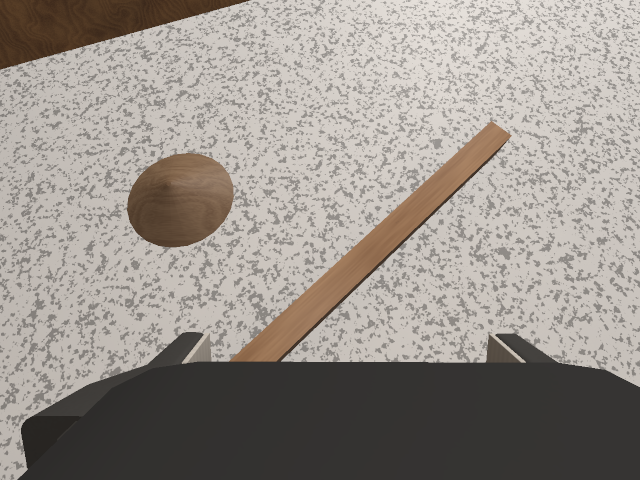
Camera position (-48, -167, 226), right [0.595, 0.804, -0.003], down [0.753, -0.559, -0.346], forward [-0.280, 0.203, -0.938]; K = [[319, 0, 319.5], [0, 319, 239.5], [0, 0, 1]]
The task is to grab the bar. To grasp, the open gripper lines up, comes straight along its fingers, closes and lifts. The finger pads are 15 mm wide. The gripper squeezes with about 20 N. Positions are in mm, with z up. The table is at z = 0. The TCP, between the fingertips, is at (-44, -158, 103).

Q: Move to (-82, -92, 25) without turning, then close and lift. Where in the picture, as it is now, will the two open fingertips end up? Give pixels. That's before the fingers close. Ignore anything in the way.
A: (306, 243) and (456, 243)

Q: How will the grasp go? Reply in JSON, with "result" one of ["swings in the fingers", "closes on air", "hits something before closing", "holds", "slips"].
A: {"result": "slips"}

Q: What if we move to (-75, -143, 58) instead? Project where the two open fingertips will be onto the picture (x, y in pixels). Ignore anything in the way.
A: (234, 285) and (421, 285)

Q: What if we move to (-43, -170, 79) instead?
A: (205, 370) and (440, 371)

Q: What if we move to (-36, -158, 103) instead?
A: (223, 370) and (503, 371)
